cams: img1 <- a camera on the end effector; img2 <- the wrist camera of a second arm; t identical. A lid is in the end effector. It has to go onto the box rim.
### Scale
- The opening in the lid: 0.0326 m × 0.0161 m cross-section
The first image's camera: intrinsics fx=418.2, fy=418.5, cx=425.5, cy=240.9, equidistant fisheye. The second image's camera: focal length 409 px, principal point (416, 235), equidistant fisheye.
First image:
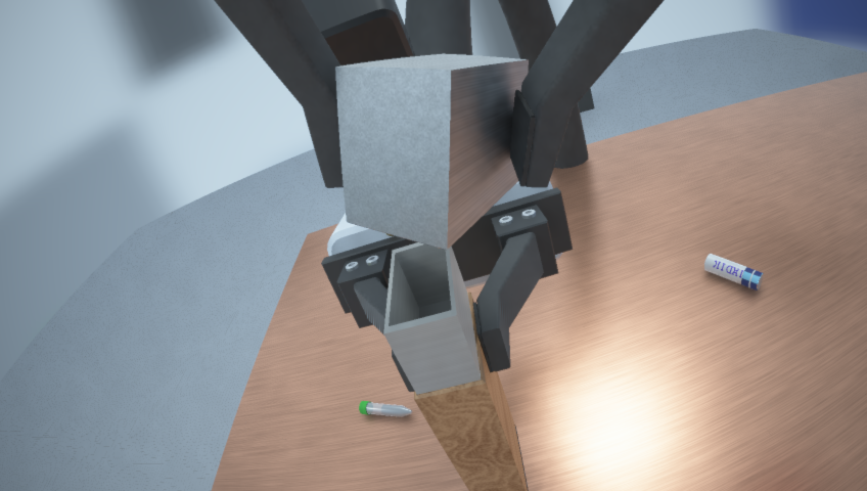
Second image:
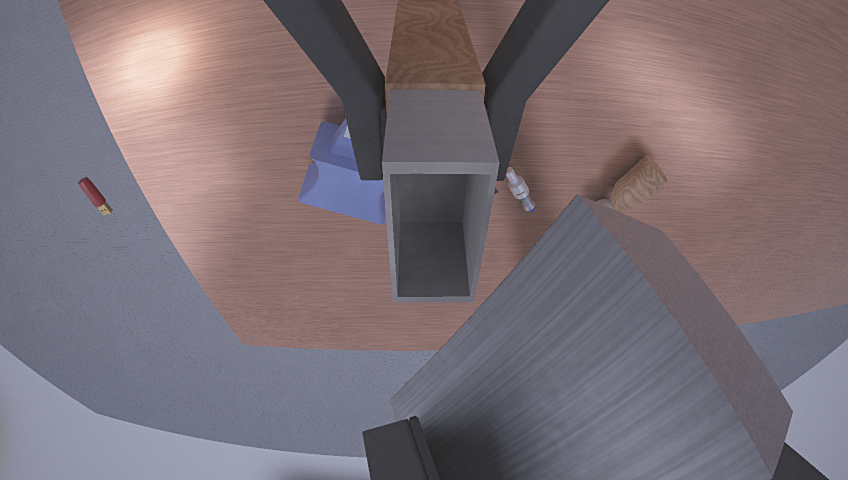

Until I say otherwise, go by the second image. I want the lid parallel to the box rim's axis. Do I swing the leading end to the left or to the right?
Right
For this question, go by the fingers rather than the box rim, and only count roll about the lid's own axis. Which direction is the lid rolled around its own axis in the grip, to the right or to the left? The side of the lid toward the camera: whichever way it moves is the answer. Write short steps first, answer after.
Across its leading end, its midline runs from (446, 393) to (626, 213)
Square in the fingers, that would run from (499, 380) to (563, 215)
So it's rolled about 30° to the right
Answer: Right
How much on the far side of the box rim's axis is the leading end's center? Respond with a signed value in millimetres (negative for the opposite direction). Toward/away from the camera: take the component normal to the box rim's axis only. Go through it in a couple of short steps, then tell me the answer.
The second image: leading end at (523, 322), box rim at (436, 245)
The first image: leading end at (443, 199), box rim at (419, 277)
Let g be the gap along the axis, d the offset away from the second image's camera, and s the offset to the right in the second image
s ≈ 10.5 mm
In the second image it looks 10.0 mm out along the axis: 0.76 g + 0.65 d - 0.08 s = 10.0
In the first image it looks 12.6 mm out along the axis: 0.84 g - 0.54 d - 0.02 s = 12.6
Solving: g = 14.8 mm, d = -0.7 mm
Answer: -0.7
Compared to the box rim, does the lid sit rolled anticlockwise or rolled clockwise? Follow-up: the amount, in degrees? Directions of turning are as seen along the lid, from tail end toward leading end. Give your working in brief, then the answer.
Across its leading end, its midline runs from (446, 393) to (626, 213)
Matched to the box rim, that would run from (499, 380) to (563, 215)
So it's rolled about 30° clockwise
Answer: Clockwise, 30°
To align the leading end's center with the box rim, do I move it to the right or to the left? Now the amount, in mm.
Left, 10.5 mm
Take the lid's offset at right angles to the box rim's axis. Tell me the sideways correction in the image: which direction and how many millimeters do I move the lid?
Left, 10.5 mm
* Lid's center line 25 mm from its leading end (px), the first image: (445, 73)
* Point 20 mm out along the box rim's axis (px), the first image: (385, 196)
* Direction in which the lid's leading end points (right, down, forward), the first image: [0.00, 0.88, 0.48]
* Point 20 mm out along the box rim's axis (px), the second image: (441, 372)
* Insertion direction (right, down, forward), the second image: [0.00, -0.74, 0.67]
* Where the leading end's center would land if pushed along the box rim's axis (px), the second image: (507, 233)
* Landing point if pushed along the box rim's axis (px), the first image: (464, 258)
